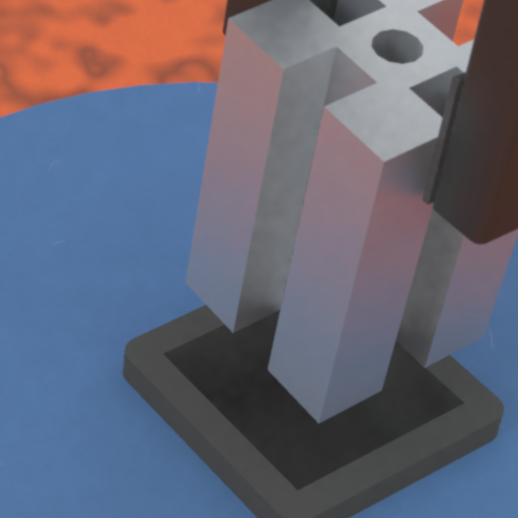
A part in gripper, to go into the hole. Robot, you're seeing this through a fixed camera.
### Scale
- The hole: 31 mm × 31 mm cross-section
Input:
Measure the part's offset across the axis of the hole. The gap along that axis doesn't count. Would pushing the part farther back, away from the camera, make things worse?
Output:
Yes

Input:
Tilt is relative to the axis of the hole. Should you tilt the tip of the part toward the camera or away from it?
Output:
toward

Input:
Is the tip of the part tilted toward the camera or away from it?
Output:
away

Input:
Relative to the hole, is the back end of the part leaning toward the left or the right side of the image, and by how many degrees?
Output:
Toward the right side, 2 degrees

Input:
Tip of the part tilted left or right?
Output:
Left

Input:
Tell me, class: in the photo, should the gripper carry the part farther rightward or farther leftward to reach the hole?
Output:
It should carry it farther leftward.

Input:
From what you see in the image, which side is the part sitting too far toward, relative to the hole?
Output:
The right
